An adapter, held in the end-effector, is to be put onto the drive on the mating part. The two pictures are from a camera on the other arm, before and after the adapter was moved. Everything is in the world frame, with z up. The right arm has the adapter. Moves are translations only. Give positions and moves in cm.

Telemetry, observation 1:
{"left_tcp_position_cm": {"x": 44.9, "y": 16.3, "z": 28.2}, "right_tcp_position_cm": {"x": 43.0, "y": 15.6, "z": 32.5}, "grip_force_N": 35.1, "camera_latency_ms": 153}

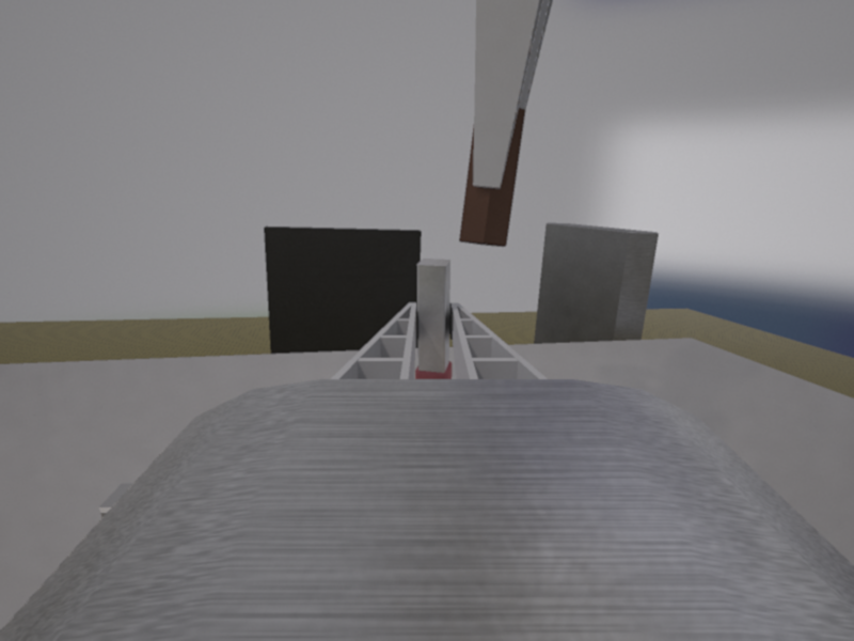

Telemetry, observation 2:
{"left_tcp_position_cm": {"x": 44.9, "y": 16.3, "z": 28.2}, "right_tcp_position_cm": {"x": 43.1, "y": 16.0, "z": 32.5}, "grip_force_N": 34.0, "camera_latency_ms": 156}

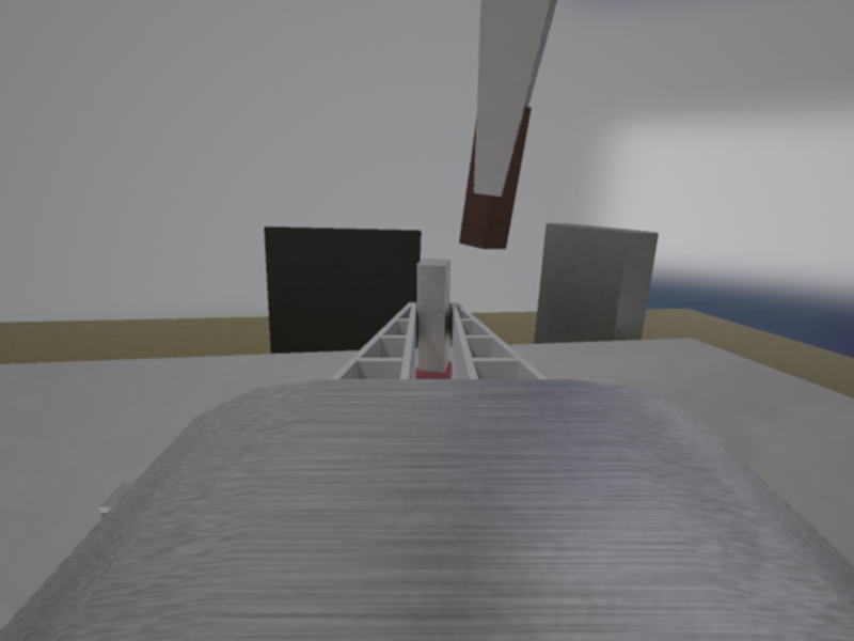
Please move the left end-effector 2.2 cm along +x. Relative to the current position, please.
{"x": 2.2, "y": 0.0, "z": 0.0}
